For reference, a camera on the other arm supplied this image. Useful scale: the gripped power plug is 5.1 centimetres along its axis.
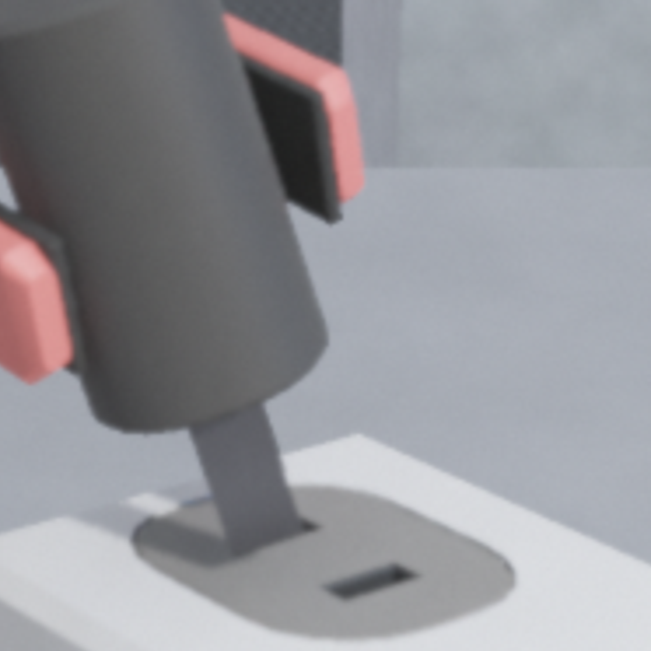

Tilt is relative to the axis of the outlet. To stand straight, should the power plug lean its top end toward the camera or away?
away
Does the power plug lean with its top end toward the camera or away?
toward
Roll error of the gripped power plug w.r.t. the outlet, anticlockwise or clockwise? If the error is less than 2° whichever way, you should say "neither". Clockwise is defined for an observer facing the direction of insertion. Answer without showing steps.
clockwise
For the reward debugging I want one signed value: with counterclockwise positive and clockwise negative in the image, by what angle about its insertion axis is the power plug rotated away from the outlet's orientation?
-32°
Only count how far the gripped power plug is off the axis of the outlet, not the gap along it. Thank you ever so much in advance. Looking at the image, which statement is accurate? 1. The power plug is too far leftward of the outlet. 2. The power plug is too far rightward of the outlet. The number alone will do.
1
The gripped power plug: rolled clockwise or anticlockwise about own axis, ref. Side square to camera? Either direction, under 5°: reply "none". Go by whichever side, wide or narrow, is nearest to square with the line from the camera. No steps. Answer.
none
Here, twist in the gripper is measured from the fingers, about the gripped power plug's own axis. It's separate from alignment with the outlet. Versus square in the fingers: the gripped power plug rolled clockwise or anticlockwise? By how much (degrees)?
31° clockwise
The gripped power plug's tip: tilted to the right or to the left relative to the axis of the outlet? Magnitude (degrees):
18° right
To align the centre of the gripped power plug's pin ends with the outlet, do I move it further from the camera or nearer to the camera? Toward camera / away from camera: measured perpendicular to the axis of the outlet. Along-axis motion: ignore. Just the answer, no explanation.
nearer
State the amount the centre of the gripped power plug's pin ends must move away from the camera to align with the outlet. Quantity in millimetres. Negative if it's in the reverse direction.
-1.7
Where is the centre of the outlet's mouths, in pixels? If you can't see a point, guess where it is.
[321, 556]
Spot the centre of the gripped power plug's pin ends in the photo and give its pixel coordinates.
[260, 512]
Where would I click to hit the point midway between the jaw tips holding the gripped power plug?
[203, 233]
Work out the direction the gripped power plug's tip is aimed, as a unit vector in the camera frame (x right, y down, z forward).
[0.30, 0.89, 0.33]
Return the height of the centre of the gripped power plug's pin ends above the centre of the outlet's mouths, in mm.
3.2
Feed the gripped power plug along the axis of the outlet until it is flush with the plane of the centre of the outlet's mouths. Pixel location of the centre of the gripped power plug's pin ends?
[259, 547]
